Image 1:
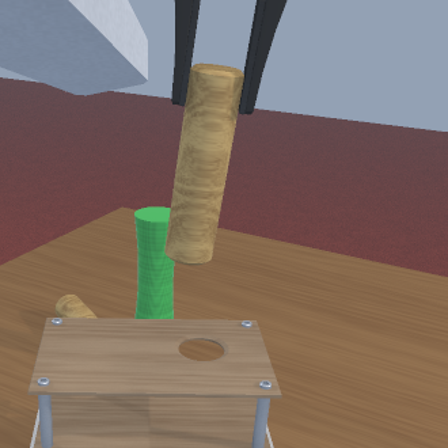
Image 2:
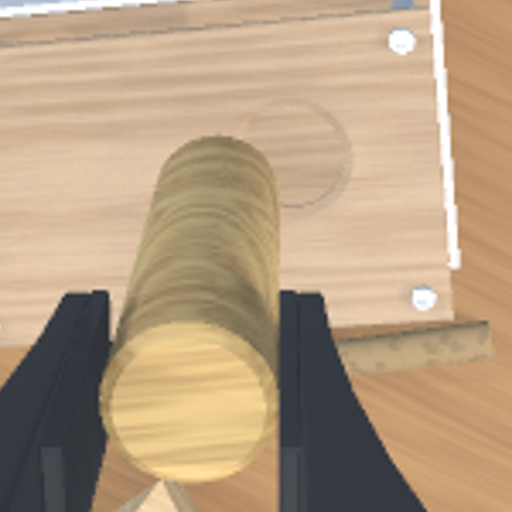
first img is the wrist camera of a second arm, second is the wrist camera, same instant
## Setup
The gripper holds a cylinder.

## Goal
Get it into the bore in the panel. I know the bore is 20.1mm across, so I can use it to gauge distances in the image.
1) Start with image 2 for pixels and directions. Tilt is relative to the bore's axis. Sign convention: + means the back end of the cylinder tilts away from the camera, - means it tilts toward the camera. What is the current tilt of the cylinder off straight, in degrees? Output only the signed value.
-2

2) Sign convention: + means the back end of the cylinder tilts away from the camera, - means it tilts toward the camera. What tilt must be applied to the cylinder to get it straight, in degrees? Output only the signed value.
+2

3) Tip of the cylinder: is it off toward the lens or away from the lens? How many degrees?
Away from the lens, 2°

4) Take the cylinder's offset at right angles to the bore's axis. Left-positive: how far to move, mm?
-10.0 mm

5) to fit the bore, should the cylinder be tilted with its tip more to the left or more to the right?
right

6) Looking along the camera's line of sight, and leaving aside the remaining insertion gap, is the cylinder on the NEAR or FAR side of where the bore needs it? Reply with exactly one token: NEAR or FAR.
NEAR

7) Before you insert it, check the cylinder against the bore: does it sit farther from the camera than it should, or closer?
Closer

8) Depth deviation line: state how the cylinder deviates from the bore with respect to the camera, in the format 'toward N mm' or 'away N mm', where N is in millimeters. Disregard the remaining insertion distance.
toward 3.3 mm
